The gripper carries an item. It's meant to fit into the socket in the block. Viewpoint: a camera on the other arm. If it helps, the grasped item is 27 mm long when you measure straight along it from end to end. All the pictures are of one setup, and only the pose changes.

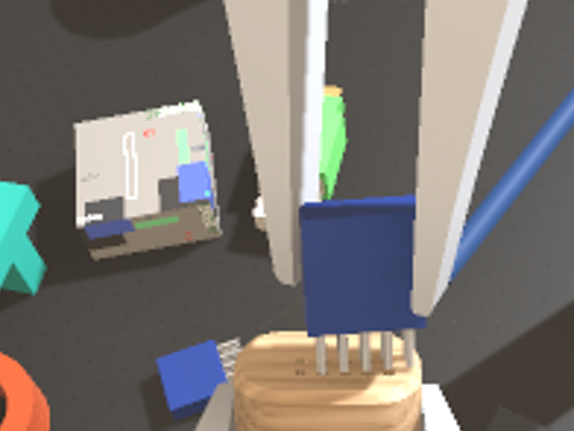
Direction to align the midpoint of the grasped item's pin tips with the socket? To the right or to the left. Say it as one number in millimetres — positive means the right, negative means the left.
-3

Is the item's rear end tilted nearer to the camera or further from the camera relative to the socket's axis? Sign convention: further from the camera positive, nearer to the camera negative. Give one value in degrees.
3

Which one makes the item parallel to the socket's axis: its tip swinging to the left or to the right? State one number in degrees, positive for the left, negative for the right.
2
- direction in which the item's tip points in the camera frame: [0.05, 0.94, 0.32]

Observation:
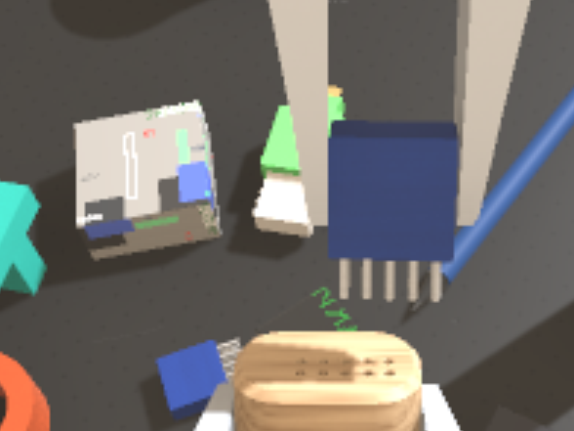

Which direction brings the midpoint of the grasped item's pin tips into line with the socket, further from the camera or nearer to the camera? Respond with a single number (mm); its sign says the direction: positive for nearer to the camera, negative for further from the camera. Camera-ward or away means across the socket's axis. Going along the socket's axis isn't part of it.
0

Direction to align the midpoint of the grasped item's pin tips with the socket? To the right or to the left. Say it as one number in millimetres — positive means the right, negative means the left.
-7

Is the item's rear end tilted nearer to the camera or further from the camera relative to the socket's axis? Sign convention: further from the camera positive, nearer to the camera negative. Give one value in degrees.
0

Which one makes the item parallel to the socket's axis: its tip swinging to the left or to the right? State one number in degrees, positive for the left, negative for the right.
0
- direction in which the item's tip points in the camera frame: [0.01, 0.93, 0.38]

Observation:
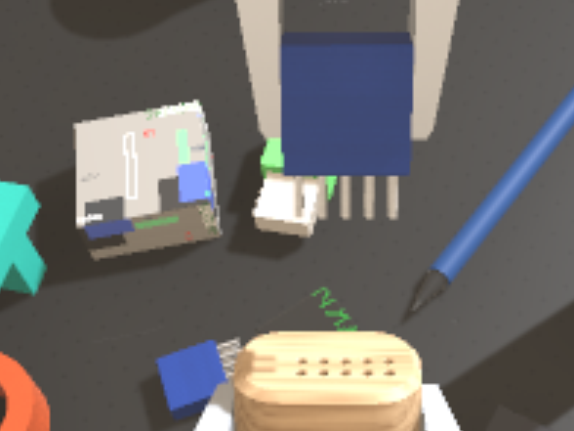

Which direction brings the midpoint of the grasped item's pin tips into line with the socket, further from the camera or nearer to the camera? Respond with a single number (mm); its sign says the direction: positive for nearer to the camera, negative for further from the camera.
0

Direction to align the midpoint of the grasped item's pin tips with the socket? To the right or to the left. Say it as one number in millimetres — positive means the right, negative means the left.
0

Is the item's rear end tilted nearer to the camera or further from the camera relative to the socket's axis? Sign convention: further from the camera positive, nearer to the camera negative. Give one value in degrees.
0

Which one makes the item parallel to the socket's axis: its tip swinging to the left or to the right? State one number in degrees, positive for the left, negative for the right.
0
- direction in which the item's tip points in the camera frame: [0.01, 0.93, 0.38]

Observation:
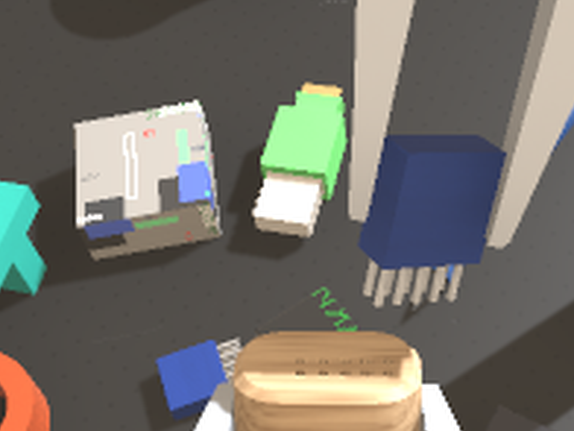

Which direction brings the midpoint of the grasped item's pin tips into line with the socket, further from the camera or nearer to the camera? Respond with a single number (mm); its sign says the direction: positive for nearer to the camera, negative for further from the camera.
7

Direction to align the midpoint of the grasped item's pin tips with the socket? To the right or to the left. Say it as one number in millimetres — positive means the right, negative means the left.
-10

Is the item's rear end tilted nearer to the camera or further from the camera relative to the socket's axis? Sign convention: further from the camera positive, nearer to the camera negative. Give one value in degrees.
1

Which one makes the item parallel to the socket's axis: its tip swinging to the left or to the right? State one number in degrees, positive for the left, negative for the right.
-10
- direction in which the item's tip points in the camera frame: [-0.17, 0.91, 0.37]

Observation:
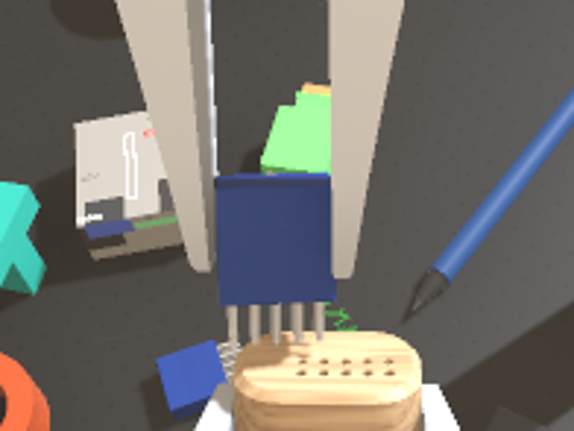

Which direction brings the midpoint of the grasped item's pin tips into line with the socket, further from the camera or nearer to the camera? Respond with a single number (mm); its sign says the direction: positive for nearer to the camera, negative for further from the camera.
4

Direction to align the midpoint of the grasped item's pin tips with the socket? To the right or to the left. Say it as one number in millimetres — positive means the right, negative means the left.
11

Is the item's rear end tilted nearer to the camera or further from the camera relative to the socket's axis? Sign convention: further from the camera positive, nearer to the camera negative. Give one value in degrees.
7

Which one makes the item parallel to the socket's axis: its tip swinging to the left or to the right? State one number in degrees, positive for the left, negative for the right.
0
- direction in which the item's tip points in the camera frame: [0.00, 0.96, 0.27]

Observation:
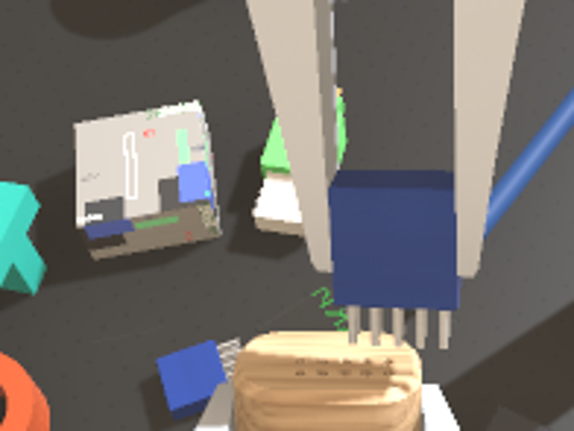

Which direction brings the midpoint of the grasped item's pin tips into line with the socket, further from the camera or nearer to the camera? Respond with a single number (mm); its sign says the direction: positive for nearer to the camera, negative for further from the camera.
-2

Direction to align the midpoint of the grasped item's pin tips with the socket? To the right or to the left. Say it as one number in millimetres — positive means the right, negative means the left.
-9

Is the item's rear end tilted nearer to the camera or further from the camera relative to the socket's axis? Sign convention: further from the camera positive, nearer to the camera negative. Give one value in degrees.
1

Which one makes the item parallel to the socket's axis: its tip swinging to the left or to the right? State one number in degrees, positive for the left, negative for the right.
3
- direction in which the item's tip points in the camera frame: [0.06, 0.93, 0.36]

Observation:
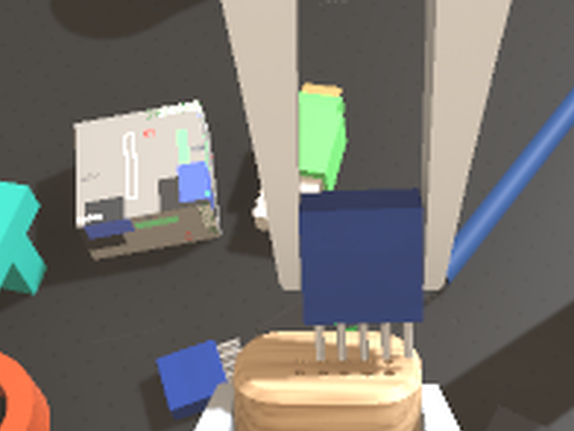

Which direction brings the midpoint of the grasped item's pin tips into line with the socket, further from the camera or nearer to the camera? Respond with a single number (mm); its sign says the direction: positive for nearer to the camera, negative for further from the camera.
1

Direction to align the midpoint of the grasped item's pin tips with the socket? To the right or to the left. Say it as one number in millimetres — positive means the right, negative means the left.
-3

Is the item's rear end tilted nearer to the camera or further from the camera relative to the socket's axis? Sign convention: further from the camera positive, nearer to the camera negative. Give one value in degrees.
-1

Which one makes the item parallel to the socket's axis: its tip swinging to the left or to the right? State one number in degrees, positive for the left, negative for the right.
2
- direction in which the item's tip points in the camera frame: [0.04, 0.92, 0.39]

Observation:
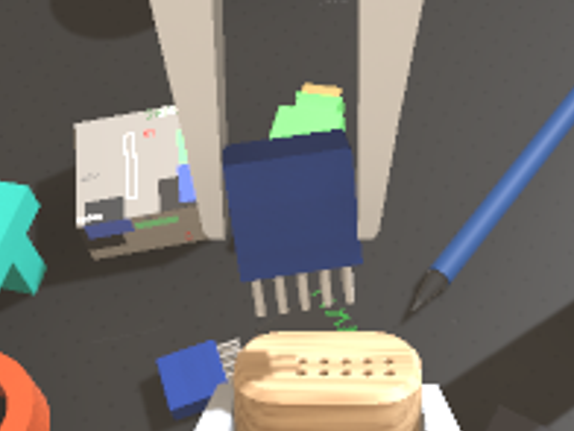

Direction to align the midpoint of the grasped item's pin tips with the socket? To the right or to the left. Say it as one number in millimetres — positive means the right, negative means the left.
6

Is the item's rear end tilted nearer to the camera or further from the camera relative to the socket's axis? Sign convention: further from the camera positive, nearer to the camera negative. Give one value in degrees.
-4

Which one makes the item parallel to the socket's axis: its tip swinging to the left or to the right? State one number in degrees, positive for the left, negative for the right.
6
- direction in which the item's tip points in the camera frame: [0.11, 0.89, 0.44]
